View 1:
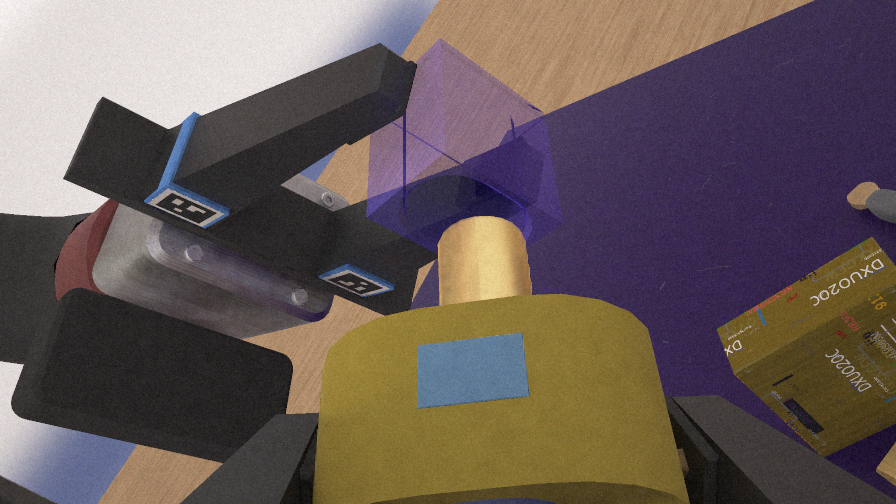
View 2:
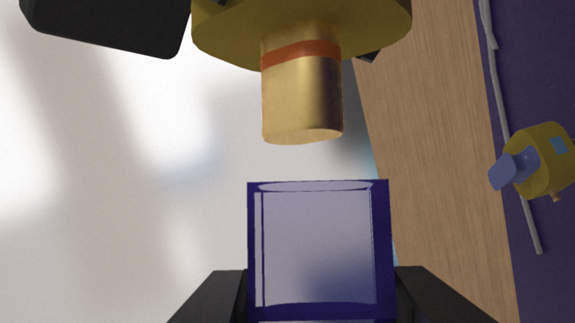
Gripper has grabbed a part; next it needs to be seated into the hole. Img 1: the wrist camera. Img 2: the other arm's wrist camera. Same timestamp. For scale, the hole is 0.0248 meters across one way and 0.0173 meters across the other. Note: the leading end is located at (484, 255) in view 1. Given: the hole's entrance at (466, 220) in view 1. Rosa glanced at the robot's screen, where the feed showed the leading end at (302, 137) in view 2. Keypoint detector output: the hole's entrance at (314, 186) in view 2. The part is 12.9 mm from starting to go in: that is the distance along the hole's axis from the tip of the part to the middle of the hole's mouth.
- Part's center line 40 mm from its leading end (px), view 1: (504, 494)
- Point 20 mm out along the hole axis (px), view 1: (472, 311)
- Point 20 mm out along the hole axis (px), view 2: (312, 102)
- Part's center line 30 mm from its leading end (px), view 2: (299, 24)
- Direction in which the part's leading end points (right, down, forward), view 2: [0.02, 0.99, -0.17]
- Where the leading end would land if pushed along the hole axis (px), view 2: (303, 189)
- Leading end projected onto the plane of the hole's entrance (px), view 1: (479, 198)
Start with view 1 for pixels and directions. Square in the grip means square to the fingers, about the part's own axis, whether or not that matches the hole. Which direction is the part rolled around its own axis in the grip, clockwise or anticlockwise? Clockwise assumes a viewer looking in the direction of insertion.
Anticlockwise
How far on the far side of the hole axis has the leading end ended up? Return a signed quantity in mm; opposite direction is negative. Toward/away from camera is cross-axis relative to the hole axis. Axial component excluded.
-5.9
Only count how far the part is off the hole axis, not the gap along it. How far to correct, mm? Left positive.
2.7 mm
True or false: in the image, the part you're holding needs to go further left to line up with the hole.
True
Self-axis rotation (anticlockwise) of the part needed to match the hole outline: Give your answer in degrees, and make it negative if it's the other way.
38
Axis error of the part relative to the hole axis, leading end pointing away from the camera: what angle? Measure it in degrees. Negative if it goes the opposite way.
0
